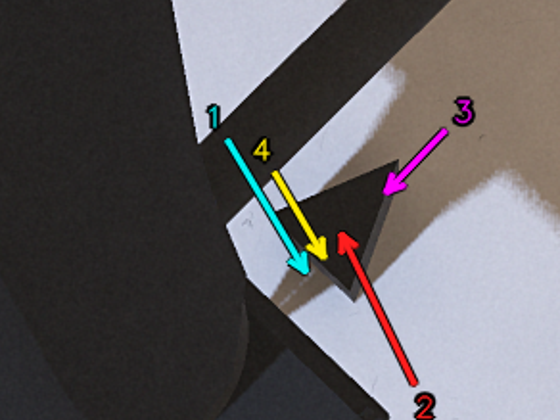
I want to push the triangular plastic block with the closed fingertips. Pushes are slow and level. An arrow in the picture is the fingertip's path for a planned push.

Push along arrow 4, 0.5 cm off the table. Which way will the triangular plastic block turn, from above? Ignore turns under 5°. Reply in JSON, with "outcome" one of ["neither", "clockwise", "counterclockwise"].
{"outcome": "counterclockwise"}
